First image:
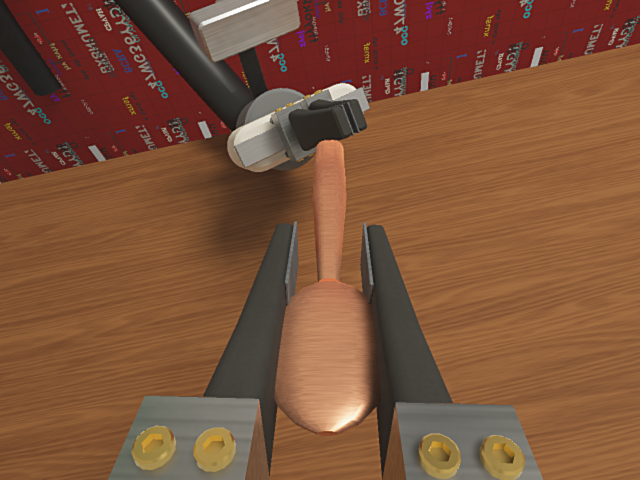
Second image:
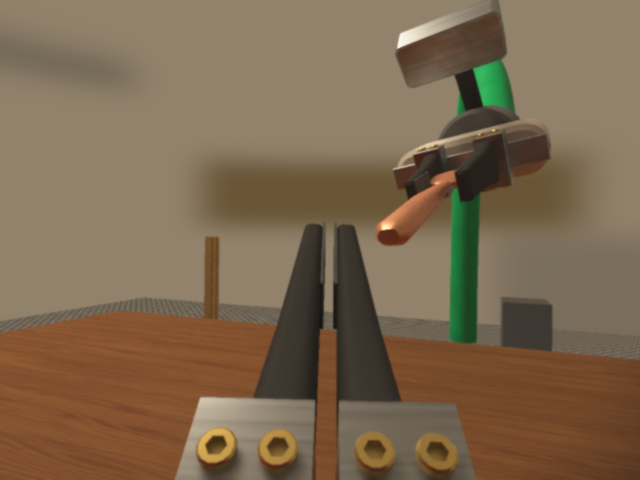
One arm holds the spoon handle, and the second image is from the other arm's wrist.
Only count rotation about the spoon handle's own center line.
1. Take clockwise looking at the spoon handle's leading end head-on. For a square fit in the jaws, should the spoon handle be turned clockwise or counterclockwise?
counterclockwise
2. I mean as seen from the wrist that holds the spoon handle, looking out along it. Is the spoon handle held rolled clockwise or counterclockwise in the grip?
counterclockwise
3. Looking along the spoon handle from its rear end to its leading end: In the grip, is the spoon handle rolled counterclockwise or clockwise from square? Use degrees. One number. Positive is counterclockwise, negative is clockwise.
3
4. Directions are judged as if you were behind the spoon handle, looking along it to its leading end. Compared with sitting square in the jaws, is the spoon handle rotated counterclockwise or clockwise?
counterclockwise
